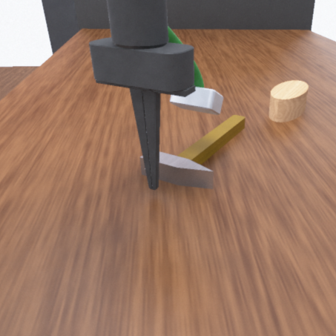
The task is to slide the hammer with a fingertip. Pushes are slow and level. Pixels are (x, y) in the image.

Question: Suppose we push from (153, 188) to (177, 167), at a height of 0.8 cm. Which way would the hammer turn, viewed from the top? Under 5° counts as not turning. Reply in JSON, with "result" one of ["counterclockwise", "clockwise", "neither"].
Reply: {"result": "neither"}
